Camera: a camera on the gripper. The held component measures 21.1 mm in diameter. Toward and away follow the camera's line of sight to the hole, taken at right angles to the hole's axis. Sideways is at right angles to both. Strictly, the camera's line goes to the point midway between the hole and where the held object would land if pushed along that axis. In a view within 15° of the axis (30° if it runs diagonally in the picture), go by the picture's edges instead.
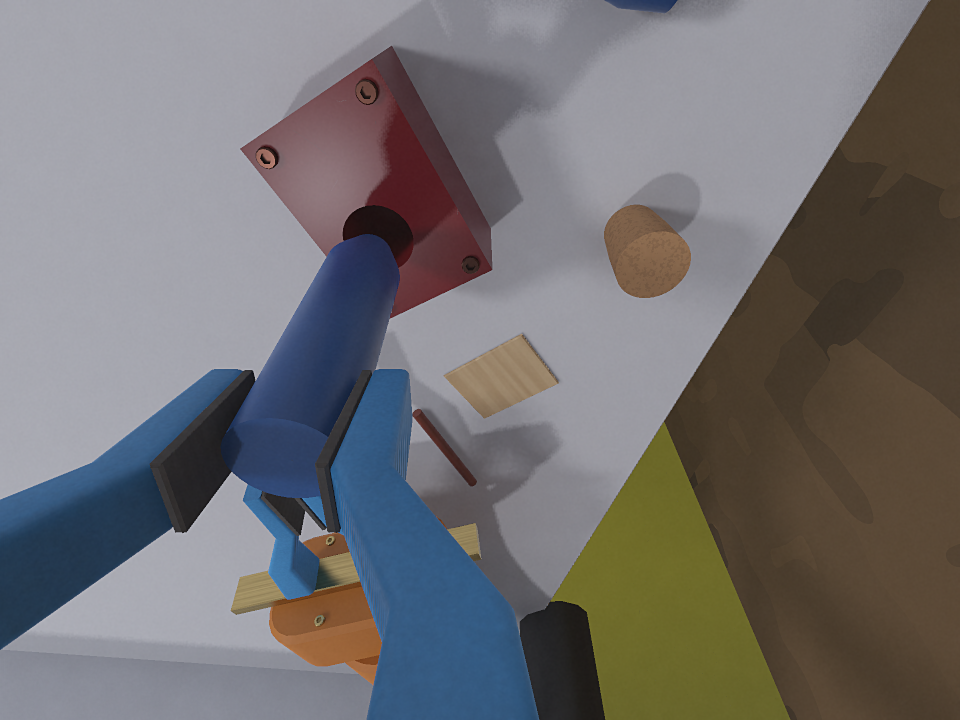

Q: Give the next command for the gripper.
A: It's lined up and straight, so push it straight in.
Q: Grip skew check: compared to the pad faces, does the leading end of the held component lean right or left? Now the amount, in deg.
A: 0 degrees
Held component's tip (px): (370, 254)
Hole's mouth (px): (378, 239)
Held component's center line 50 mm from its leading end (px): (329, 354)
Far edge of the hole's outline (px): (366, 268)
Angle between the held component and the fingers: 13 degrees
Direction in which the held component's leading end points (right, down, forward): [0.00, -0.62, 0.78]
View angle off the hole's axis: 27 degrees
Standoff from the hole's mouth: 10.8 mm
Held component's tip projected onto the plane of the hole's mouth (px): (376, 239)
